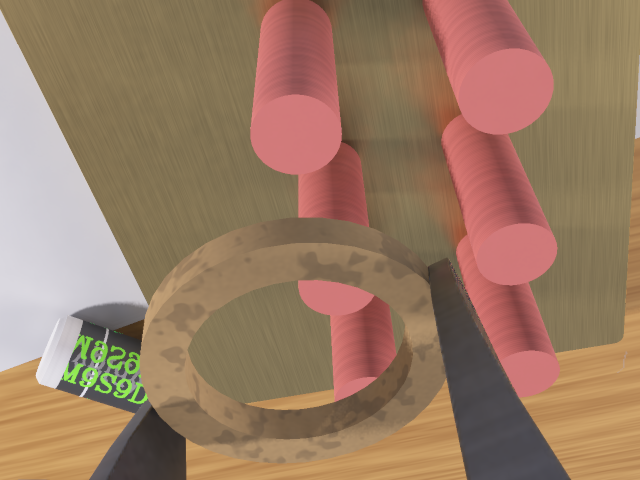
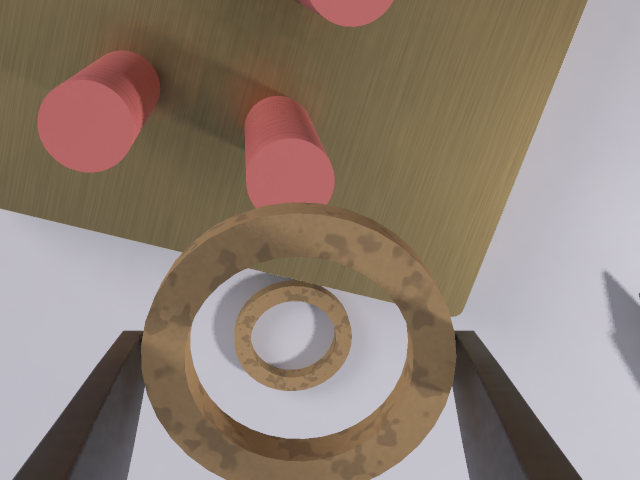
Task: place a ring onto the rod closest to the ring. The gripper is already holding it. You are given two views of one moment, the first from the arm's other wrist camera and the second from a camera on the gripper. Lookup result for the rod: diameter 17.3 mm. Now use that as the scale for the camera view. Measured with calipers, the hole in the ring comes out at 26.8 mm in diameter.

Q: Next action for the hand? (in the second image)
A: Tilt the ring's back end 4.1° right and 2.5° away from the camera, pivoting on its leading end. Shift the ring 3 mm right and 4 mm toward the camera. Then push it straight on.
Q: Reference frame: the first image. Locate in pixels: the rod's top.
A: [296, 136]
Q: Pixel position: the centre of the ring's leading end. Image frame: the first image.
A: [297, 338]
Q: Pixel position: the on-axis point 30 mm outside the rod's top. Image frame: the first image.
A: [295, 232]
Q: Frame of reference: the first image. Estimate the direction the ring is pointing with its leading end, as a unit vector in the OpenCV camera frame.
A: [-0.11, -0.61, 0.79]
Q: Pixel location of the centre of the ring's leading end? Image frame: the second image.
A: [299, 345]
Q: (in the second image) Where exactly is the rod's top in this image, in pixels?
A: [290, 181]
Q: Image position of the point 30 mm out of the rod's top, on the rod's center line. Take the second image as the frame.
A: [303, 234]
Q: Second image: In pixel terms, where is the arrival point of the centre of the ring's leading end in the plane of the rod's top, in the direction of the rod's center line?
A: [276, 203]
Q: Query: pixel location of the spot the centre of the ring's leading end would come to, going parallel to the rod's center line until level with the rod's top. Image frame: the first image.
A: [297, 111]
